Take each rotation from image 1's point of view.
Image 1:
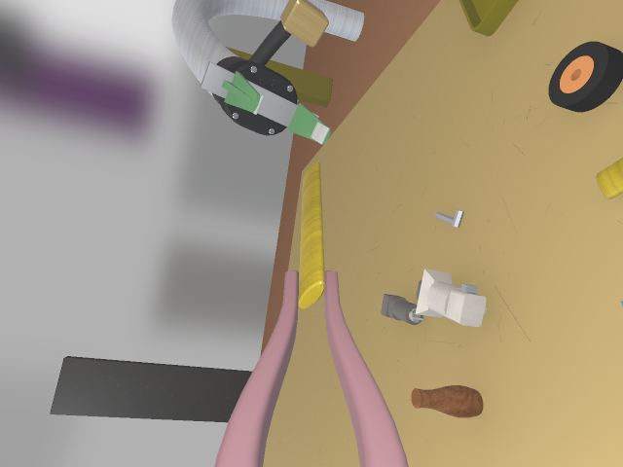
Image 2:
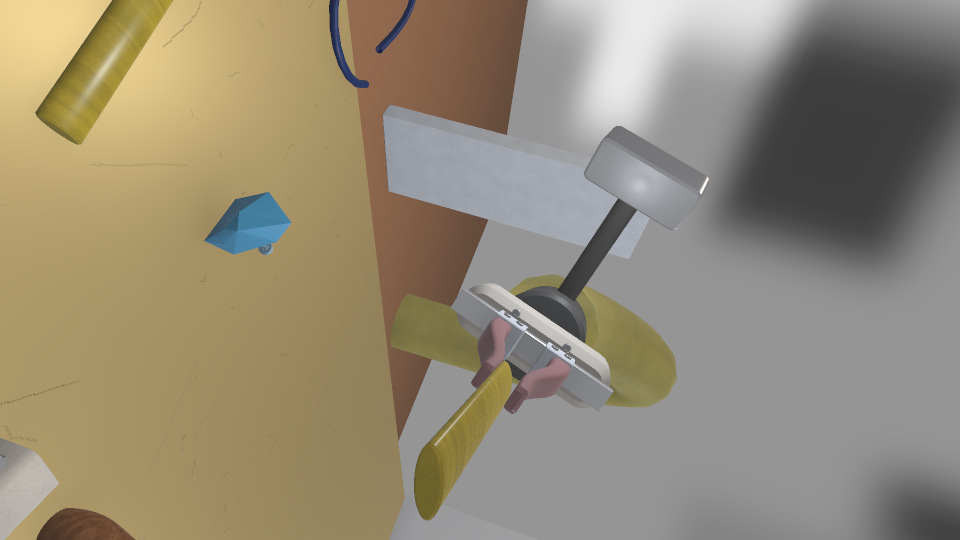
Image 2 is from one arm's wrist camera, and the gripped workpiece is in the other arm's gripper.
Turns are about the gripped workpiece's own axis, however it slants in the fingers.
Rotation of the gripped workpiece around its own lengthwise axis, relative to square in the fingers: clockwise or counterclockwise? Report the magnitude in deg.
clockwise, 30°
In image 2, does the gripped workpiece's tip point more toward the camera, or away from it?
toward
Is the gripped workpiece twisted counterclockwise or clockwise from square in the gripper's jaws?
clockwise
